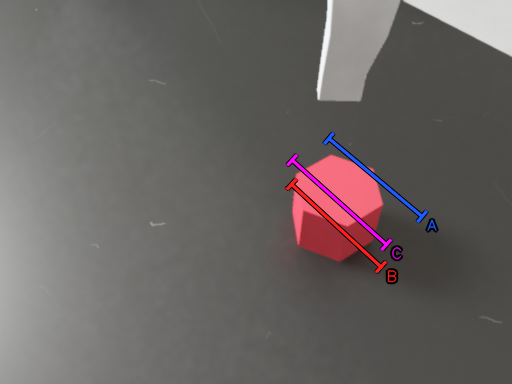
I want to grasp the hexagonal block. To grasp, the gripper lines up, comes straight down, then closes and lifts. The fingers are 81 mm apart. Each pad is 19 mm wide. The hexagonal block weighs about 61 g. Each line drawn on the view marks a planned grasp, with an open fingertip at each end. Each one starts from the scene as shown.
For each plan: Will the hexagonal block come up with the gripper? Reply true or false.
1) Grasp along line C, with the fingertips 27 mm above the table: true
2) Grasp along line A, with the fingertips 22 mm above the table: false
